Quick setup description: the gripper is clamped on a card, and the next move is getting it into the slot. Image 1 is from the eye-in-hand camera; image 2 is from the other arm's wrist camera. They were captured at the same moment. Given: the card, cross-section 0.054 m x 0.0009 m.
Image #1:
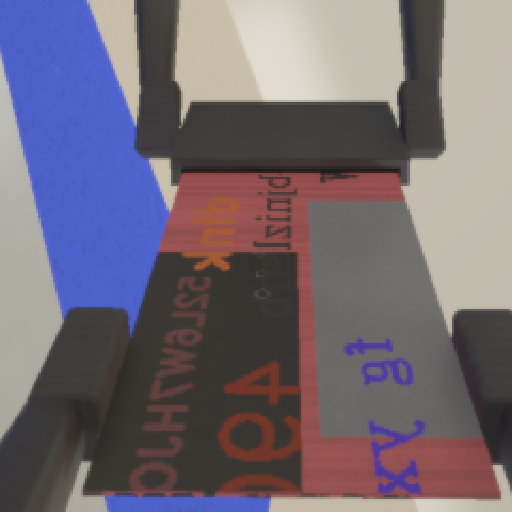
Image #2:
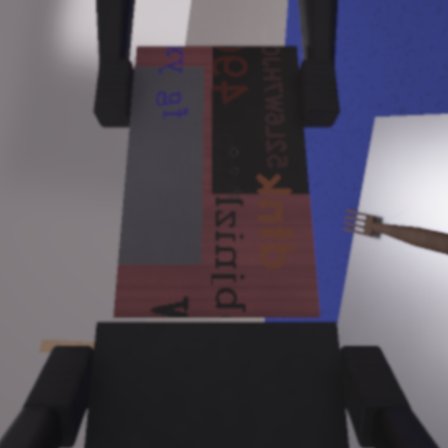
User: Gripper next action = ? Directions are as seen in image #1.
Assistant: It's lined up and straight, so push it straight in.
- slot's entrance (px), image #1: (289, 172)
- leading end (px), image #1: (289, 174)
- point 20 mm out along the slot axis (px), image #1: (289, 215)
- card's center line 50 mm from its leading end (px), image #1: (290, 307)
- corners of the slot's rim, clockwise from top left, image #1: (179, 167), (400, 167), (399, 177), (180, 176)
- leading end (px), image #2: (216, 318)
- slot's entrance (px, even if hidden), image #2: (216, 322)
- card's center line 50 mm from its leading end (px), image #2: (216, 143)
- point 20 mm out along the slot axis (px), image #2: (216, 244)
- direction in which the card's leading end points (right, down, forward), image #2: [0.00, 0.91, -0.41]
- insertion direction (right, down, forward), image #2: [0.00, 0.91, -0.41]
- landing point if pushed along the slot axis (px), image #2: (216, 322)
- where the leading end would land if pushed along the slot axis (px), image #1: (289, 172)
